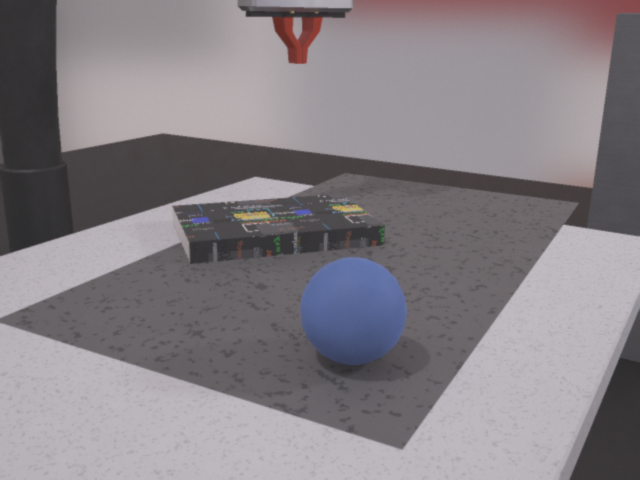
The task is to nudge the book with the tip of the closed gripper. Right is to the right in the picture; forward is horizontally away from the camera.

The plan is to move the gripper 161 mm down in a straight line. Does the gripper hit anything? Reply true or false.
false
